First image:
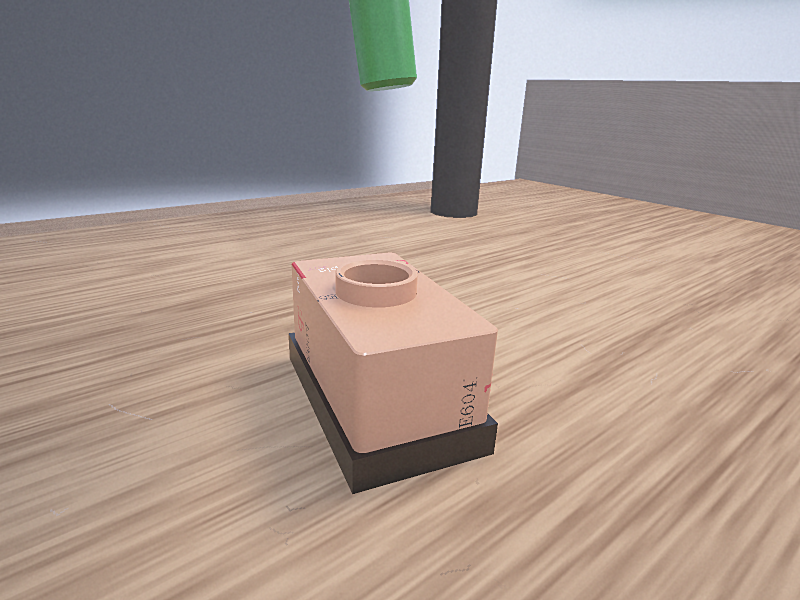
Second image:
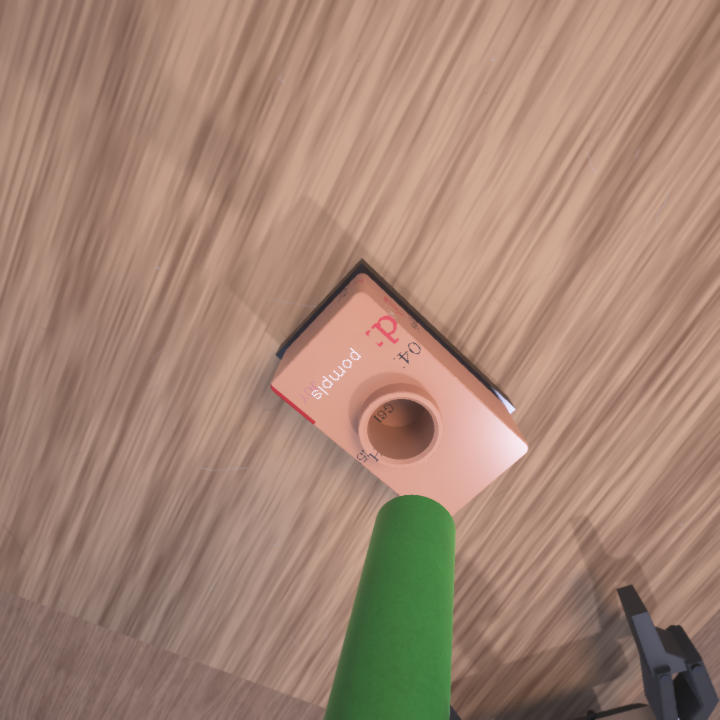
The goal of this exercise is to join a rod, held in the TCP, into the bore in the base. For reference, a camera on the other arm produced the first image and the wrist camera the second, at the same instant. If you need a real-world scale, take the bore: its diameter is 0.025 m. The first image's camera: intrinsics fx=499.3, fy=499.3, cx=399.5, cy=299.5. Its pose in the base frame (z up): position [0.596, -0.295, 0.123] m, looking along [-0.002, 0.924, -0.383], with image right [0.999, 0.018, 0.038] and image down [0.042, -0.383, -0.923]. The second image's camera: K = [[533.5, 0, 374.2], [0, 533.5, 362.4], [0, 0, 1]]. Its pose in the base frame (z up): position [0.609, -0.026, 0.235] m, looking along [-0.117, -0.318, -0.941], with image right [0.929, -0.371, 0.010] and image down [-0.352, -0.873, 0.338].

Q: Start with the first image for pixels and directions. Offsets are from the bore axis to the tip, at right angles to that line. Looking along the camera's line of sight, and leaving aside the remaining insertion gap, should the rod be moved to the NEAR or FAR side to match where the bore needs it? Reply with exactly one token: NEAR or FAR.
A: NEAR

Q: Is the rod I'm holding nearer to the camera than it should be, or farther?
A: It's farther than it should be.

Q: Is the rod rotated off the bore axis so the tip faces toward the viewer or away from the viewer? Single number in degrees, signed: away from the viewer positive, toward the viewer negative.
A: -4

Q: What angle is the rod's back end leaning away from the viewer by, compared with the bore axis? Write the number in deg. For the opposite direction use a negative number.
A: 4

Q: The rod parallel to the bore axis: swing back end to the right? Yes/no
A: Yes

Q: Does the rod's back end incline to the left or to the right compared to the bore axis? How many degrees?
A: 9° left
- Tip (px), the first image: (389, 87)
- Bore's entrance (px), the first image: (376, 271)
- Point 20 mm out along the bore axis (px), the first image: (377, 219)
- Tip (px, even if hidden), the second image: (415, 524)
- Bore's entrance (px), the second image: (401, 431)
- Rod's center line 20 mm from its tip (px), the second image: (407, 582)
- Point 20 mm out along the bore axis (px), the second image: (404, 459)
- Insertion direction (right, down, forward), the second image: [-0.01, -0.34, 0.94]
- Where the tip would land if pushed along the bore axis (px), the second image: (400, 412)
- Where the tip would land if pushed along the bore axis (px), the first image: (384, 265)
